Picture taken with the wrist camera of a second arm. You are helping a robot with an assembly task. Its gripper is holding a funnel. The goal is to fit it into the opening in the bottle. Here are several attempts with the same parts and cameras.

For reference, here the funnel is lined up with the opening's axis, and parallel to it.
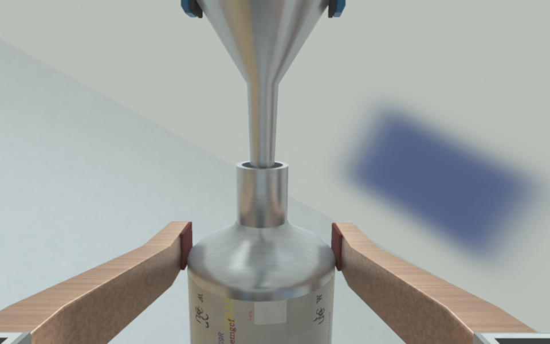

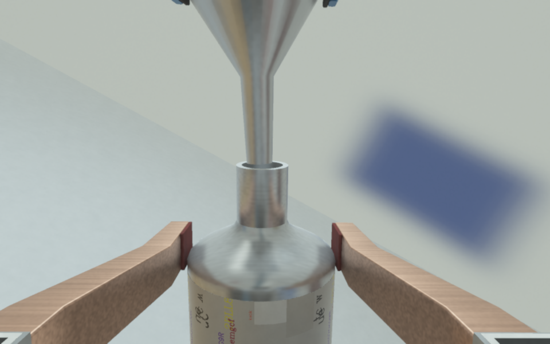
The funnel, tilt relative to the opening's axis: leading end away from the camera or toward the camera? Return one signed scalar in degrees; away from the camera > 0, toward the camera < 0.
-1.2
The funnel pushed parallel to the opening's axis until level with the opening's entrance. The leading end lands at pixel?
(259, 169)

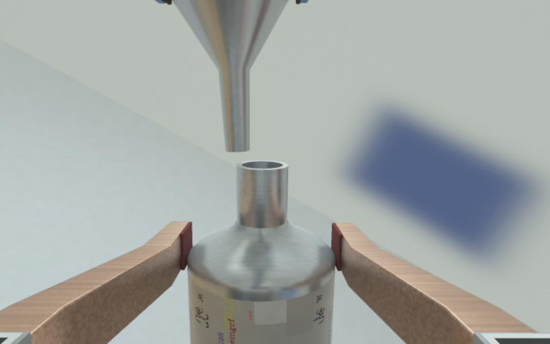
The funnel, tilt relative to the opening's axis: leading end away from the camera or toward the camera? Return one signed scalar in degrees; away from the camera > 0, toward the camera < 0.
-0.7
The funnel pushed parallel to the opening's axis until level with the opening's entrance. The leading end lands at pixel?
(237, 163)

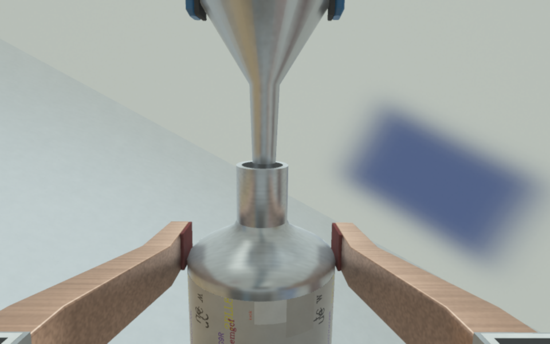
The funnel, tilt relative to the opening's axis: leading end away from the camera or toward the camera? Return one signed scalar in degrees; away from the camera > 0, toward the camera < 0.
0.0
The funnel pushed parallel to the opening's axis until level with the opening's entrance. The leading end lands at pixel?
(264, 162)

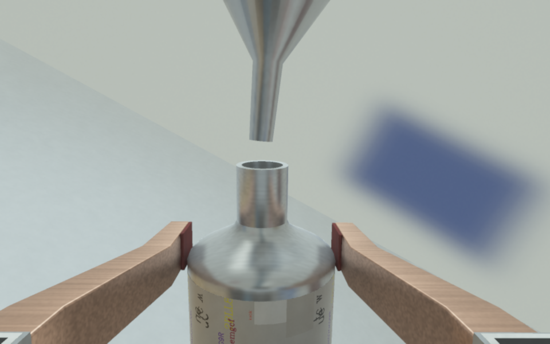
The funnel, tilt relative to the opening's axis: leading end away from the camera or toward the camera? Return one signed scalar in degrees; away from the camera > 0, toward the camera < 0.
-3.1
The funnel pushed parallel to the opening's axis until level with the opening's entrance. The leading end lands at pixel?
(260, 162)

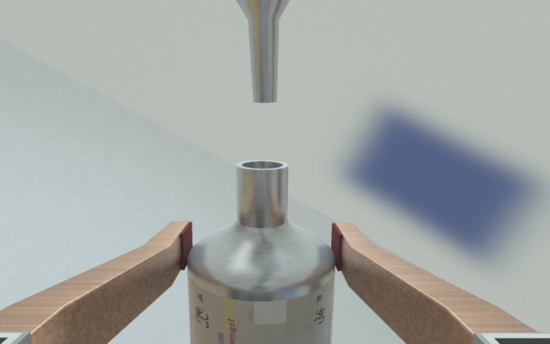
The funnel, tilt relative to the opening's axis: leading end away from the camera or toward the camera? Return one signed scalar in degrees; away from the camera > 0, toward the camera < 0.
+3.9
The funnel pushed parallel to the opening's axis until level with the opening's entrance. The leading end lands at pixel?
(264, 161)

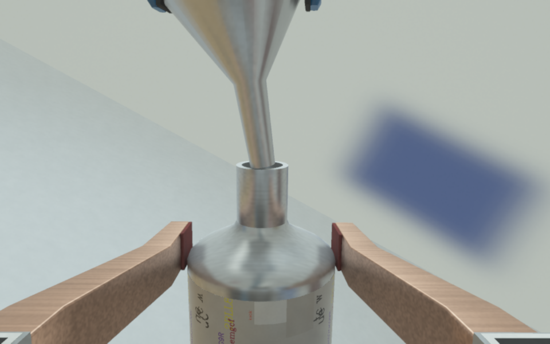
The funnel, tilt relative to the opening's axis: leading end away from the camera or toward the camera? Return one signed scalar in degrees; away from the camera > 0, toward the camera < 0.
+3.7
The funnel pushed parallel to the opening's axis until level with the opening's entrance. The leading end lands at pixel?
(262, 167)

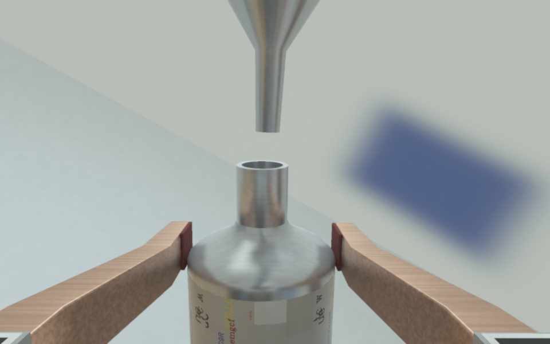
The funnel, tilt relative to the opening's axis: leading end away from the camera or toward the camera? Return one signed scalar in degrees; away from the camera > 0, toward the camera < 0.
-0.9
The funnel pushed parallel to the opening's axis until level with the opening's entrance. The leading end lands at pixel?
(267, 163)
